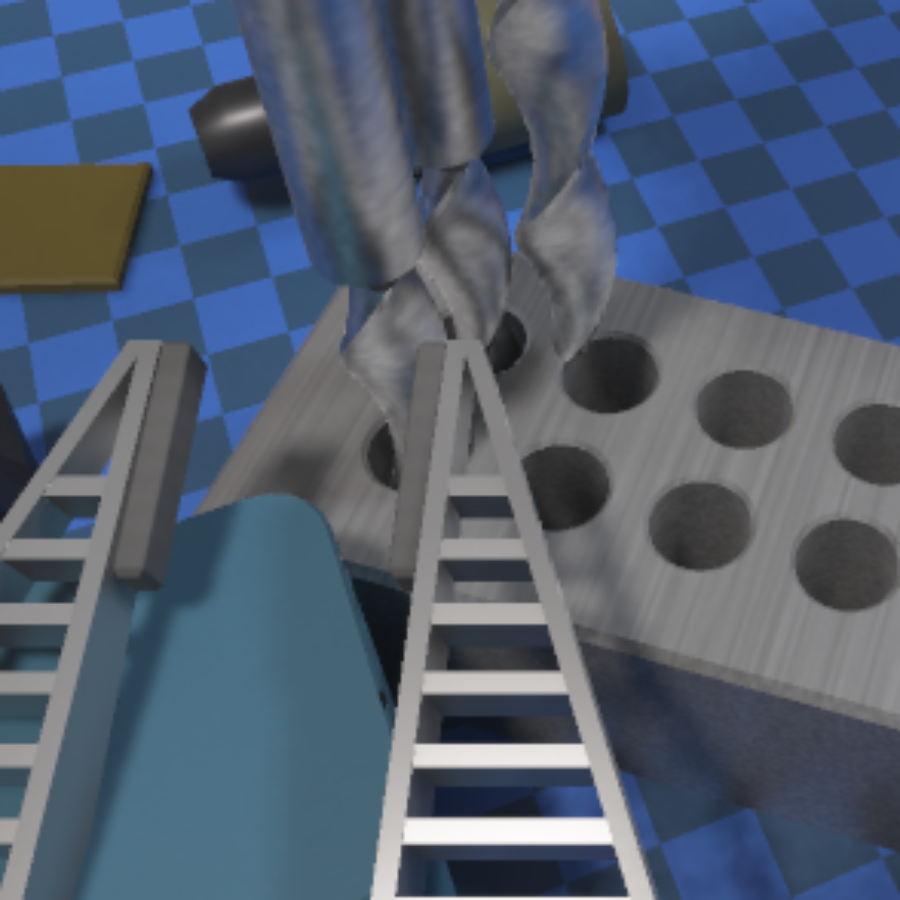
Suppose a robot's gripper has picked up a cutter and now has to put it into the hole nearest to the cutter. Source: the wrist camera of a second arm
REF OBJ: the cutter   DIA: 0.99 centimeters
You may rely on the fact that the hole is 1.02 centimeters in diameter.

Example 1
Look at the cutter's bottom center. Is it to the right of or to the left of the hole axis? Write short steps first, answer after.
Bottom at (573, 322), hole at (609, 371)
Gap along the axis ≈ 6.0 mm
Pushed straight in, it lands at (577, 358)
Its miss has a component of 30.5 px to the left
Scale that way ≈ 9.51 px/mm
Offset = 30.5 / 9.51 = 3.2 mm
So: left

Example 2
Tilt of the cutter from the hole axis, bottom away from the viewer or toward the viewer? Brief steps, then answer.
If it were straight, the cutter would be seen about 40° from end-on
It's seen about 36° from end-on
Its upper end leans 40 - 36 = 4° toward the viewer, so its bottom points away from the viewer
So: away

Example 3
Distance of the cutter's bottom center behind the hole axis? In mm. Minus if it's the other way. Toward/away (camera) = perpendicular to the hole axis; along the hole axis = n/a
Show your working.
Bottom at (573, 322), hole at (609, 371)
Gap along the axis ≈ 6.0 mm
Pushed straight in, it lands at (577, 358)
Its miss has a component of 15.6 px away from the viewer
Scale that way ≈ 7.39 px/mm
Offset = 15.6 / 7.39 = 2.1 mm
So: +2.1
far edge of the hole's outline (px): (605, 334)
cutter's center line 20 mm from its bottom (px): (561, 195)
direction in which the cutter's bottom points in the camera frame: [-0.06, 0.59, 0.81]
